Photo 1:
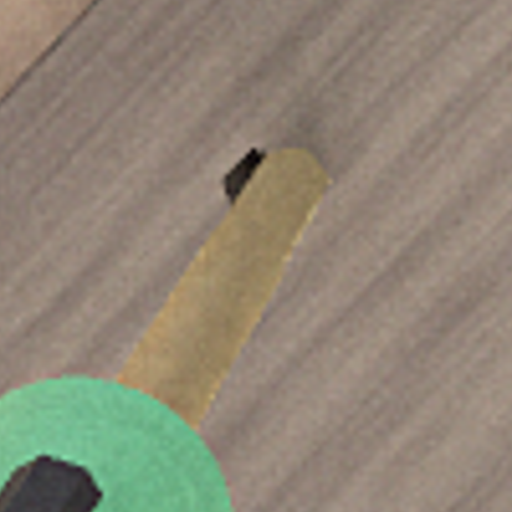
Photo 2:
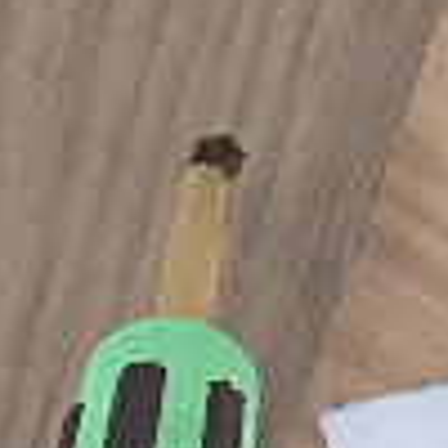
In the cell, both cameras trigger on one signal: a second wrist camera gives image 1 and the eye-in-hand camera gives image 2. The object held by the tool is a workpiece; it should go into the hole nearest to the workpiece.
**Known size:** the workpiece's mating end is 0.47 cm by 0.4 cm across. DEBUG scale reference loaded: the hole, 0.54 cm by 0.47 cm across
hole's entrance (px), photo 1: [264, 189]
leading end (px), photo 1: [293, 179]
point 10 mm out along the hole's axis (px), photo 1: [213, 267]
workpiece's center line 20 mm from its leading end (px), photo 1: [186, 353]
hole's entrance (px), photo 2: [218, 158]
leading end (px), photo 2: [204, 182]
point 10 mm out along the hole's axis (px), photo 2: [211, 211]
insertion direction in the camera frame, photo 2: [-0.07, -0.42, 0.90]
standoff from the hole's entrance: 1.1 mm
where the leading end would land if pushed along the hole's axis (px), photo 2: [204, 177]
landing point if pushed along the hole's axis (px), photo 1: [298, 171]

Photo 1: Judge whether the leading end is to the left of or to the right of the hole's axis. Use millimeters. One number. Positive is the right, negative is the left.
2.1

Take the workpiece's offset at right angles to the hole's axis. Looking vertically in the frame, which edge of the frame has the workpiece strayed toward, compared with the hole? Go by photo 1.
The top edge

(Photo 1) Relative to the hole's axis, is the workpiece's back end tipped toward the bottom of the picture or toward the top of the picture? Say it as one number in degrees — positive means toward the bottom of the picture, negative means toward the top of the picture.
1

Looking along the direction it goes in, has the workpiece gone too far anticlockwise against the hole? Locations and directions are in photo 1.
Yes
